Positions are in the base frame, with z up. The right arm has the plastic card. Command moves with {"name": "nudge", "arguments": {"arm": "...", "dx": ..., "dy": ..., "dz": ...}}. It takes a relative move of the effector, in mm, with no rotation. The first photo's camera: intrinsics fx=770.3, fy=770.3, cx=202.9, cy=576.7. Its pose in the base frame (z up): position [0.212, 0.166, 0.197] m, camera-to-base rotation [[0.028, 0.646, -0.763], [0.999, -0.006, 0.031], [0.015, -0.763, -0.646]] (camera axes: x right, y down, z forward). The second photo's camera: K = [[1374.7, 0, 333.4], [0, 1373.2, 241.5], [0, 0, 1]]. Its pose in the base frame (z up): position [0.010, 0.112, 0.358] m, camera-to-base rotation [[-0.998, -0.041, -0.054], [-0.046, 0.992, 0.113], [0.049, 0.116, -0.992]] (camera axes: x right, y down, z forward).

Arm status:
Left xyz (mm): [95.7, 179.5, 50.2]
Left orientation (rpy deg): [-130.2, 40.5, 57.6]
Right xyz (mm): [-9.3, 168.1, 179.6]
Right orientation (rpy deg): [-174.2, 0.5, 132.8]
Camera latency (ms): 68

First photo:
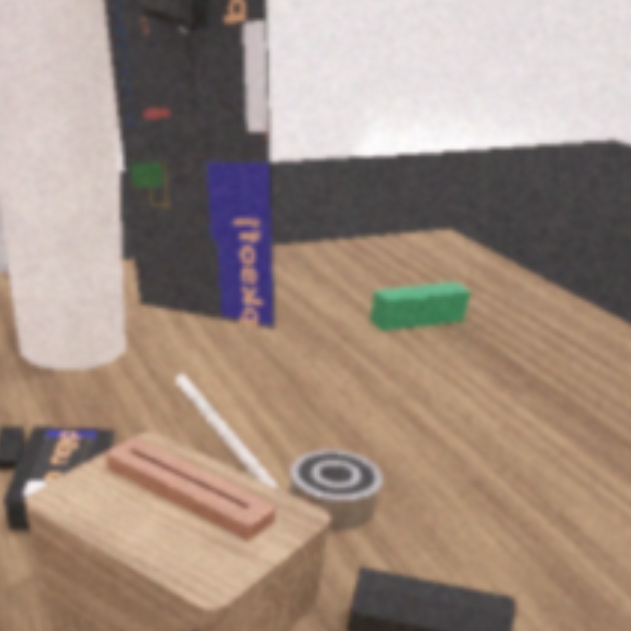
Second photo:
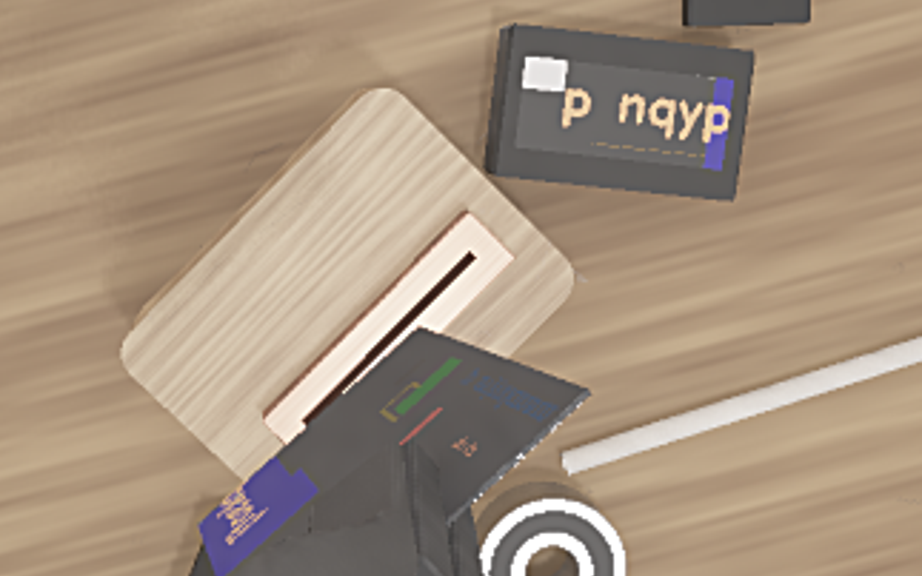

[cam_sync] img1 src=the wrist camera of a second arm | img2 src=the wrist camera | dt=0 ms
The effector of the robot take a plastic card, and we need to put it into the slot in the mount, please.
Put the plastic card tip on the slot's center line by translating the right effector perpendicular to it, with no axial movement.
{"name": "nudge", "arguments": {"arm": "right", "dx": -19.9, "dy": -3.9, "dz": 0.0}}
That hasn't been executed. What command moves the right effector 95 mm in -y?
{"name": "nudge", "arguments": {"arm": "right", "dx": 0.0, "dy": -95.0, "dz": 0.0}}
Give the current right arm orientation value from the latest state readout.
[-174.2, 0.5, 132.8]
